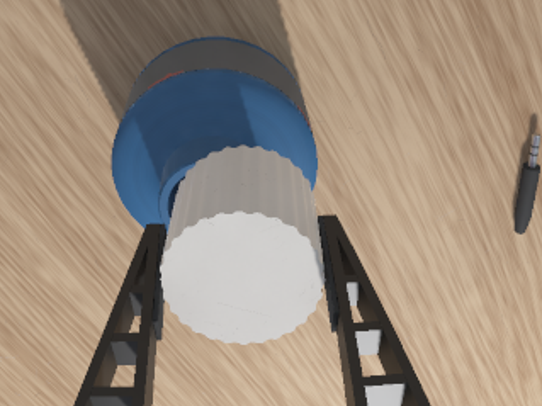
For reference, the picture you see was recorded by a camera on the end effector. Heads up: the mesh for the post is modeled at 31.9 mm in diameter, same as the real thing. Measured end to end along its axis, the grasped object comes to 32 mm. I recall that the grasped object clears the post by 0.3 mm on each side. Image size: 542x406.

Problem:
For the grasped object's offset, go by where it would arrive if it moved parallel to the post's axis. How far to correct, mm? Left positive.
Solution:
8.9 mm
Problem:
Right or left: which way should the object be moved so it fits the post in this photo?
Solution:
left
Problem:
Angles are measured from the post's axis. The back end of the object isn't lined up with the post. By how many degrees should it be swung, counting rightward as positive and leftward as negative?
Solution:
+2°
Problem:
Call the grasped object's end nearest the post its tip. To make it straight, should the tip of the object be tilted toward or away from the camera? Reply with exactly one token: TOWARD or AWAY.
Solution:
TOWARD
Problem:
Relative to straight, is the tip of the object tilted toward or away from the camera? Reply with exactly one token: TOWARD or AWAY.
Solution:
AWAY
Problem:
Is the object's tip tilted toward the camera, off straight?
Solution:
No.
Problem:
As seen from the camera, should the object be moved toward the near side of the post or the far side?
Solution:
far
